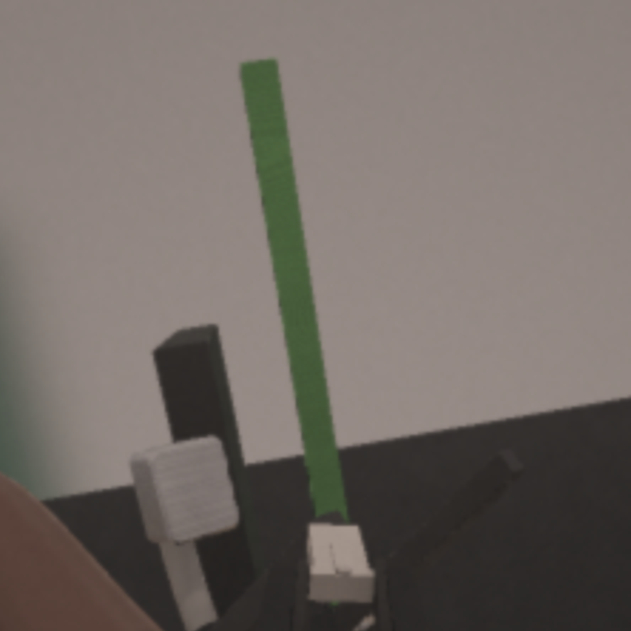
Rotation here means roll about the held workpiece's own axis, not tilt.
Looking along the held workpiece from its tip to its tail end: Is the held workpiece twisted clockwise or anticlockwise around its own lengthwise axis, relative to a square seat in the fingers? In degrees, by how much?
7° anticlockwise
